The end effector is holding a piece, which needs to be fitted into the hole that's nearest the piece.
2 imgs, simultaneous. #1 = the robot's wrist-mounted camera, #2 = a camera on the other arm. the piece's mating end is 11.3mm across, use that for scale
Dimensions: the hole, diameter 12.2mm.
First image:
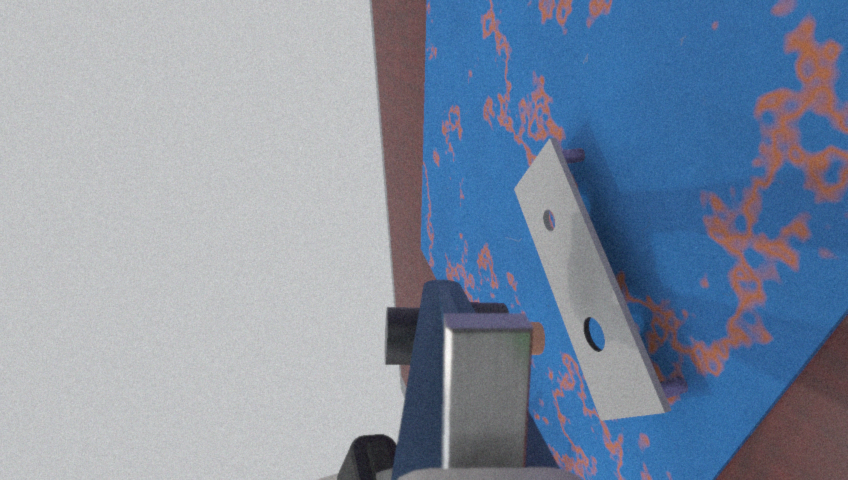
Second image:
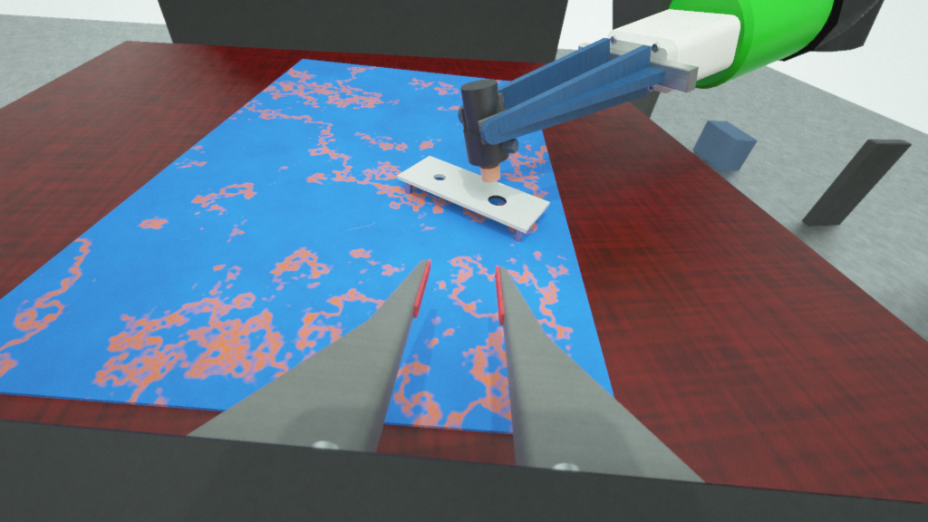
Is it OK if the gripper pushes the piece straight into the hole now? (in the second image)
No. Swing the piece's rear end 15 deg right and 3 deg toward the camera, pivoting on its tip. Move the piece 5.8 mm right and 3.7 mm away from the camera. Then push it straight in.
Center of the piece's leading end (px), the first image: (539, 338)
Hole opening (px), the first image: (593, 334)
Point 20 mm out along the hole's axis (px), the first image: (542, 348)
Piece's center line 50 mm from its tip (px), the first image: (396, 335)
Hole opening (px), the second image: (497, 200)
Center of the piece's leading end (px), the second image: (491, 178)
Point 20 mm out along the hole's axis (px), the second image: (502, 172)
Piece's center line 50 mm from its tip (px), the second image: (479, 91)
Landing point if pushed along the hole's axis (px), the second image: (487, 202)
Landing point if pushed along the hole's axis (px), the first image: (581, 327)
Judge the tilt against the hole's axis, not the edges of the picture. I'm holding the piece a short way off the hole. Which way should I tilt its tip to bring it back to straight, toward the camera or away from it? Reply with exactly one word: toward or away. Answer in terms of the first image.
away
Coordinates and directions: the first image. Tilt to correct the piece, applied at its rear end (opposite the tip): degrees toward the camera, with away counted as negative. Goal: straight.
5°
